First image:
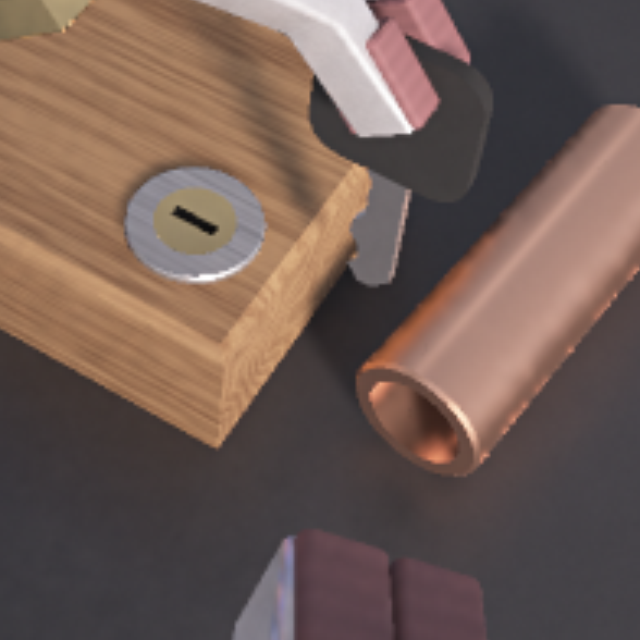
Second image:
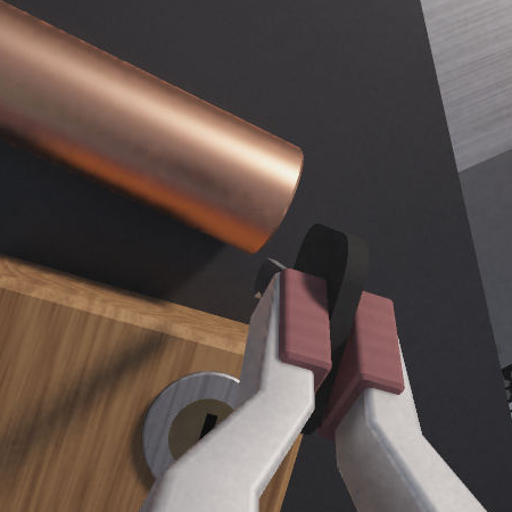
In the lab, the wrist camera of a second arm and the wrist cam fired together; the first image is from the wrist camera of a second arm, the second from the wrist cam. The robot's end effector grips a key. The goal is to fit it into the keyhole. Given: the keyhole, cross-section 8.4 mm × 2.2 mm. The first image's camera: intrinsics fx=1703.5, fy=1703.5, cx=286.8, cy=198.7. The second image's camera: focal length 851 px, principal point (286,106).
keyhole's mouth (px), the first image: (195,220)
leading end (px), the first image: (366,279)
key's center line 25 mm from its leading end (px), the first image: (385,177)
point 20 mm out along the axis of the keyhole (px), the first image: (198,144)
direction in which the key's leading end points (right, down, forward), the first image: [-0.07, 0.64, 0.77]
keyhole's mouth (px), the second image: (205,436)
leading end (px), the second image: (261,278)
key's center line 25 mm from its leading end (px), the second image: (289,302)
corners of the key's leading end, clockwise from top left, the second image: (258,270), (268,273), (264,285), (254,282)
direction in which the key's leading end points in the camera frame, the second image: [-0.20, 0.05, 0.98]
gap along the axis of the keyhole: 0.71 cm
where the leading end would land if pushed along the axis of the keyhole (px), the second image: (253,272)
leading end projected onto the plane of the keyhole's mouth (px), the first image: (362,304)
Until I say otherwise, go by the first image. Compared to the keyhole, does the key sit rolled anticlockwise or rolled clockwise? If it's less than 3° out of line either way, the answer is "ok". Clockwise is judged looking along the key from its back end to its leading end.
ok
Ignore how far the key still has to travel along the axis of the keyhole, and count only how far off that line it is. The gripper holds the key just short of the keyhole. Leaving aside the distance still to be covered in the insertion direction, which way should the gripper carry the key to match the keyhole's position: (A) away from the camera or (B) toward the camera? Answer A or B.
A
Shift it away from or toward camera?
Away
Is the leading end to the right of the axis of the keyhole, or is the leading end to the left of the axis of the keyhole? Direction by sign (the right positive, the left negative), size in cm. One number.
2.90
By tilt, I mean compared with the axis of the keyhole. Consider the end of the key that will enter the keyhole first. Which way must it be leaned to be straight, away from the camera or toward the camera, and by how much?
Away from the camera, 2.0°
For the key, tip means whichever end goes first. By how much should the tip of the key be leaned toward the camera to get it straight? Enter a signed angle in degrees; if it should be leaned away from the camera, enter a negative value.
-2.0°
